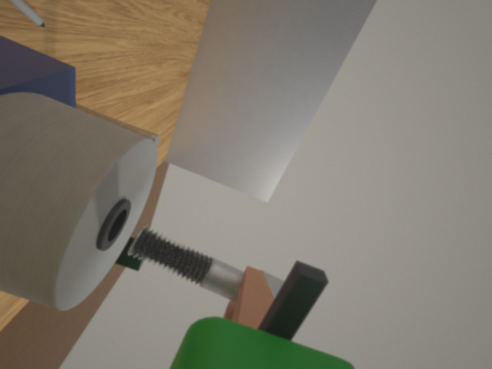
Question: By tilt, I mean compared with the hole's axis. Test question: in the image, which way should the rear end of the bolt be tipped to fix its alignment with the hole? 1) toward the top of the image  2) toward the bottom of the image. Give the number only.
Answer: 1
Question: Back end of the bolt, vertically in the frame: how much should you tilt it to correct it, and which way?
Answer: 4°, up
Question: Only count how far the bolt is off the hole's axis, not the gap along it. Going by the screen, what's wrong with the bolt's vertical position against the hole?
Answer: It's low
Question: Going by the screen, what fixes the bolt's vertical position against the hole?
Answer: Bring it higher
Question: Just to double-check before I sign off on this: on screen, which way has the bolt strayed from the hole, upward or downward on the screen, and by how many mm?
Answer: Downward, 3.4 mm
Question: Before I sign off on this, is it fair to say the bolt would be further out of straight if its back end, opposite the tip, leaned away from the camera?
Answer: Yes
